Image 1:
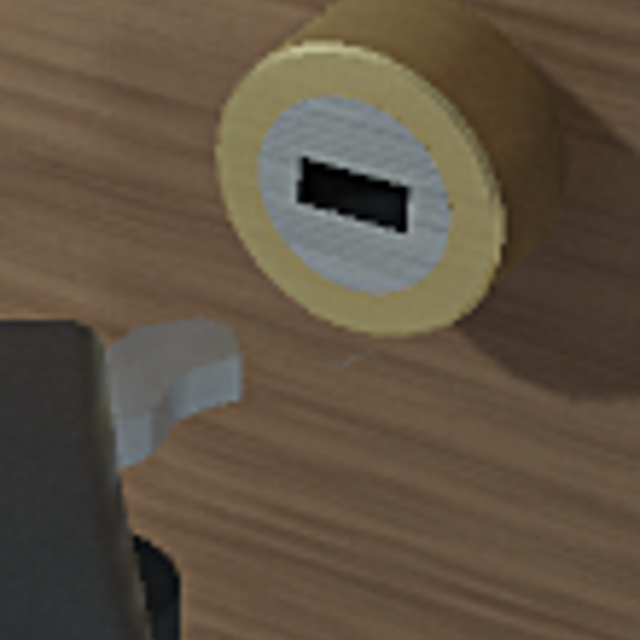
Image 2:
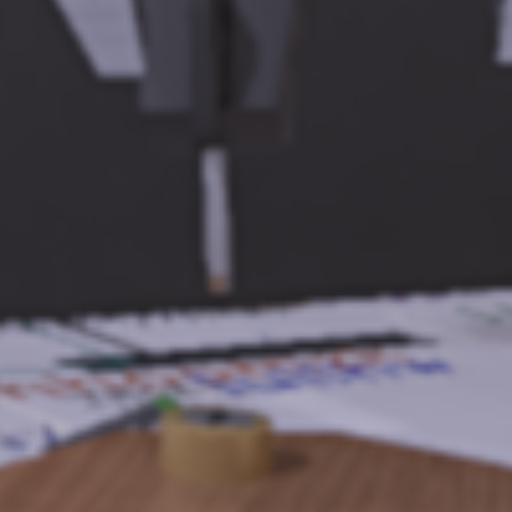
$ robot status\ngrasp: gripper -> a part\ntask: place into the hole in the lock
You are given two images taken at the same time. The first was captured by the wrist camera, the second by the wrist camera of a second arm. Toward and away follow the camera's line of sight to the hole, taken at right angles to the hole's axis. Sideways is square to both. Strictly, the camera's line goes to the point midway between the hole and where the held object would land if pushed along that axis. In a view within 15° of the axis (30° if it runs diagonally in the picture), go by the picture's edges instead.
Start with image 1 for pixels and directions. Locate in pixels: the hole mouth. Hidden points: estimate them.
(353, 194)

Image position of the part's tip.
(216, 343)

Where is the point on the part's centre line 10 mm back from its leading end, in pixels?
(122, 413)

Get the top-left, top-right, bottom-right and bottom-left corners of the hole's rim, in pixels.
(299, 155), (409, 186), (408, 234), (298, 202)

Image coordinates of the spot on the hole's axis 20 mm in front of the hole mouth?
(180, 347)

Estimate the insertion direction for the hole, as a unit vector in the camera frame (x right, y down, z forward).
[0.55, -0.34, 0.76]

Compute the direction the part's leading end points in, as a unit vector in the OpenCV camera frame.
[0.54, -0.25, 0.80]

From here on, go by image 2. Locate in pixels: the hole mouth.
(218, 417)

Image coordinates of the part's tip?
(219, 290)

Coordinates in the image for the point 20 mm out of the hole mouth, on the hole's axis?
(226, 300)

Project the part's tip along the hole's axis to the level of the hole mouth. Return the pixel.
(211, 412)

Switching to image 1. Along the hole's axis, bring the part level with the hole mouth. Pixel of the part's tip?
(397, 181)

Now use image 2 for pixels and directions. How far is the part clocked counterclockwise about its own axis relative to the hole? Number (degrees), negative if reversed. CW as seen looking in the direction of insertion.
2.3

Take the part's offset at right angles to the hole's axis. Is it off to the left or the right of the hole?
left

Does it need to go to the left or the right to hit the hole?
right

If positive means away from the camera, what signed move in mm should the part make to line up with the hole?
-3 mm

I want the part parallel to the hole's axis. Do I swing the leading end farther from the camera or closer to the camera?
Farther

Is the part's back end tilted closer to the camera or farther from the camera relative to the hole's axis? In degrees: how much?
Farther, 1.8 degrees

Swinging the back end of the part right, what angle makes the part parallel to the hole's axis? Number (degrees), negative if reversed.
5.6
